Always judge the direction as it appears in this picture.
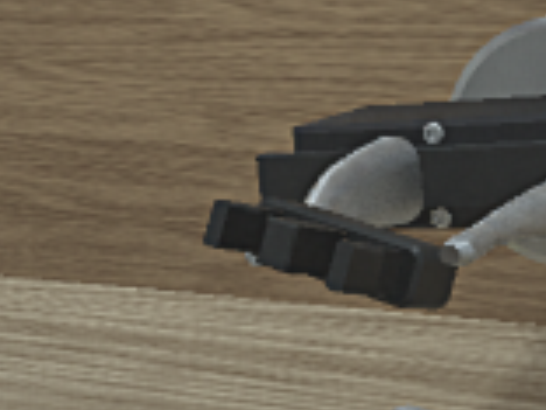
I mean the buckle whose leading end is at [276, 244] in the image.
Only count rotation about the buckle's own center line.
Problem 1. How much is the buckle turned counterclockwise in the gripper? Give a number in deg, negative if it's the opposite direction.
-17
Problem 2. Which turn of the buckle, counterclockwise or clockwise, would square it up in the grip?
counterclockwise
